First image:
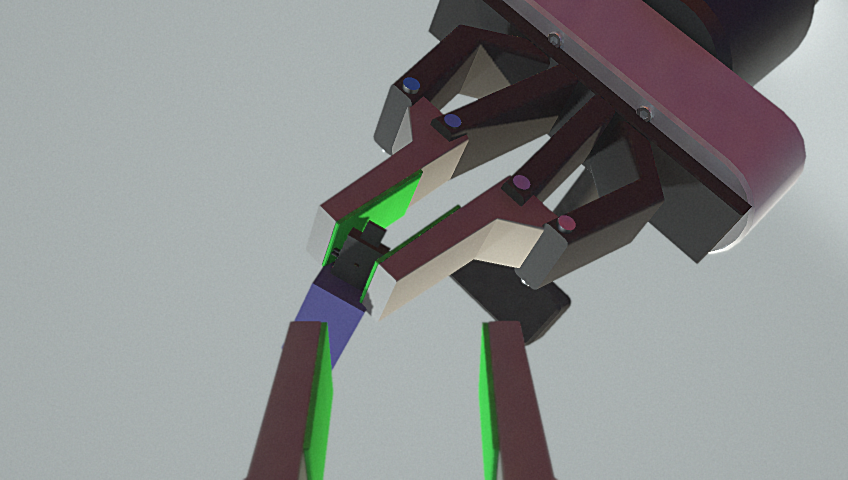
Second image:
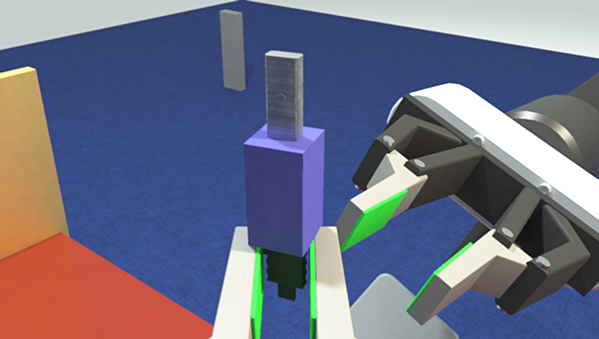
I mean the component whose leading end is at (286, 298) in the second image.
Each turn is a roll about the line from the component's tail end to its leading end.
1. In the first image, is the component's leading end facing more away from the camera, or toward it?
toward
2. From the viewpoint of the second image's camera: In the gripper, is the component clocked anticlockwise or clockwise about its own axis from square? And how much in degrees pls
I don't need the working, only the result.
clockwise, 21 deg
